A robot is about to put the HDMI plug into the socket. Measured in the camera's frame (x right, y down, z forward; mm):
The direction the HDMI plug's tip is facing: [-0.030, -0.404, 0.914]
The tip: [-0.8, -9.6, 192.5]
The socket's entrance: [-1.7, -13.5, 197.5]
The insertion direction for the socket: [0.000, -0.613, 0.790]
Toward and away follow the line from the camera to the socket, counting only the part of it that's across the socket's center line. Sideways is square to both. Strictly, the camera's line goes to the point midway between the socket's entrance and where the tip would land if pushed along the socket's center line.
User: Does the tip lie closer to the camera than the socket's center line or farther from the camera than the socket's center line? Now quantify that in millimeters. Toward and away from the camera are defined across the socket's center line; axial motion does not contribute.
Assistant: 0.0 mm

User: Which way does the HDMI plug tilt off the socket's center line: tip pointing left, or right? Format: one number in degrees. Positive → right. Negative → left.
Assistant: -2

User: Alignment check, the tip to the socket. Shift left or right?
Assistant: Left

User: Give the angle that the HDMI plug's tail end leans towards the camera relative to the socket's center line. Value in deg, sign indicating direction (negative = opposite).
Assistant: 14
